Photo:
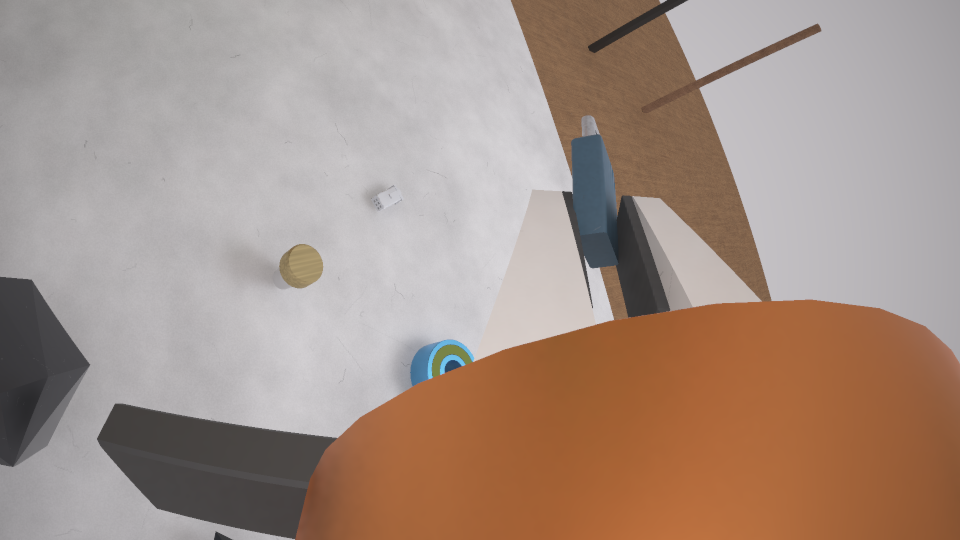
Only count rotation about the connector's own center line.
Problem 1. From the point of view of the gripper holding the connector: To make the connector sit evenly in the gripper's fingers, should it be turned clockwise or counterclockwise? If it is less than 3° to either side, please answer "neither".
clockwise
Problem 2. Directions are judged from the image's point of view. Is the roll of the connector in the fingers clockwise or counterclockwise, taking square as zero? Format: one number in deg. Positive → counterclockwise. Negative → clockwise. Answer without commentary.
24
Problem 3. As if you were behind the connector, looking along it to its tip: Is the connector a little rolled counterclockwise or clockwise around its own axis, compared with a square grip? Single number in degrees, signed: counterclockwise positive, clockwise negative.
24
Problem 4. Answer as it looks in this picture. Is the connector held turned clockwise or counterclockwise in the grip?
counterclockwise
